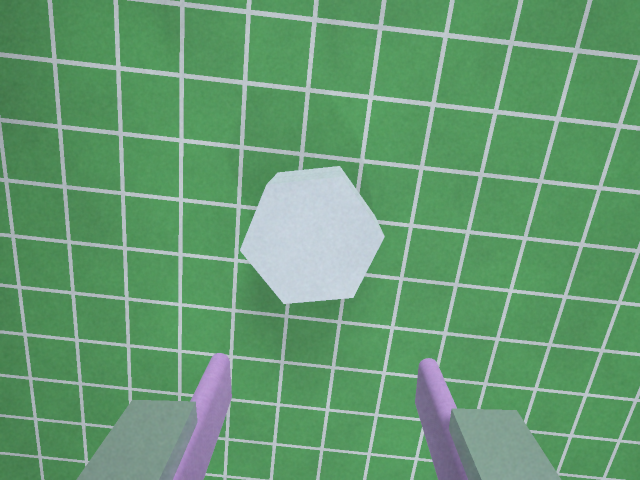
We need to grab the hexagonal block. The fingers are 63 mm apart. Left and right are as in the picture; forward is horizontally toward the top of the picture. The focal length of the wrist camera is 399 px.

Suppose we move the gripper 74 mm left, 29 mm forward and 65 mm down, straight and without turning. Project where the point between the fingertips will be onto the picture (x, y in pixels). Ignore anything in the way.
(170, 240)

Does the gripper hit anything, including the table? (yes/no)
no

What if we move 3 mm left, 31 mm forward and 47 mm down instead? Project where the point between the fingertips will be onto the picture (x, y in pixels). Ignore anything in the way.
(318, 250)

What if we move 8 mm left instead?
(300, 378)

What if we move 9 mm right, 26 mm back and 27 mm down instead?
(346, 392)

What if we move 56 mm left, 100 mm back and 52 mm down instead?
(221, 475)

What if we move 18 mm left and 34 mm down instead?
(282, 328)

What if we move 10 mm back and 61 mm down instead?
(325, 319)

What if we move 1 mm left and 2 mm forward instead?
(319, 374)

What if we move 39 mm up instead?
(321, 476)
